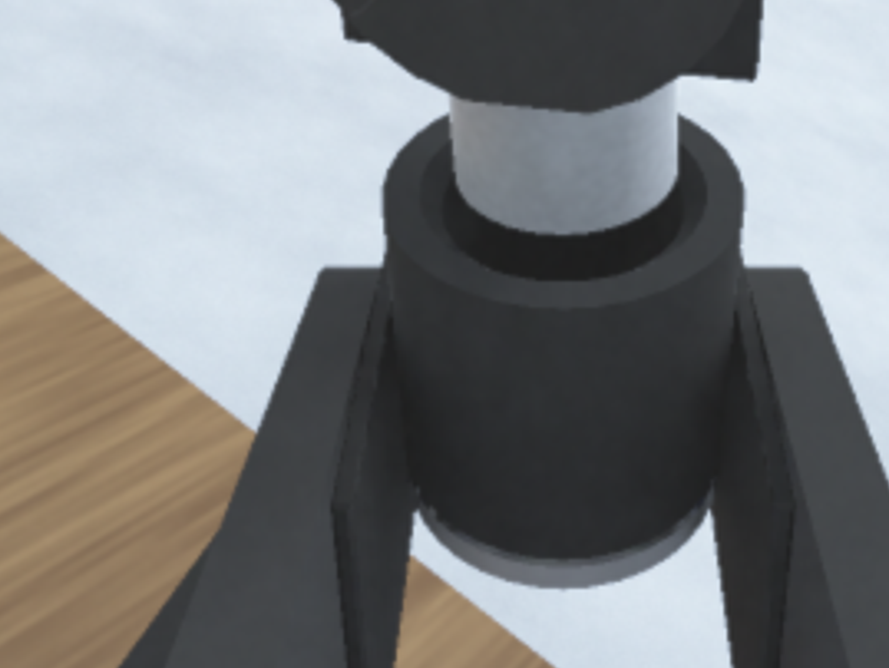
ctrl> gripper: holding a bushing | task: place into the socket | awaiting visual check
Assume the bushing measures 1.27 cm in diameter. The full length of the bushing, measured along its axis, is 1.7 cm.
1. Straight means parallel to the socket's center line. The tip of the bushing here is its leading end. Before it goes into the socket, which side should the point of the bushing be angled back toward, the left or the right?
It should be angled back toward the left.
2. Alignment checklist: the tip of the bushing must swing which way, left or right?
left
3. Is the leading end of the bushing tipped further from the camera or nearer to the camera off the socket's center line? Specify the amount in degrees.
Nearer, 1.3°
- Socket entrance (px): (563, 187)
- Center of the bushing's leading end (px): (566, 166)
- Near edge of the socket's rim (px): (562, 266)
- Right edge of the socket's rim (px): (685, 187)
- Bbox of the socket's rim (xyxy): [440, 119, 685, 265]
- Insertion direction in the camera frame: [0.00, 0.77, 0.63]
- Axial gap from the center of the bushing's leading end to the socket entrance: 0.0010 m
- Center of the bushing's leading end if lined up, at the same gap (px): (563, 173)
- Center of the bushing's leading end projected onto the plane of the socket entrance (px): (566, 181)
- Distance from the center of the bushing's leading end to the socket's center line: 0.0007 m
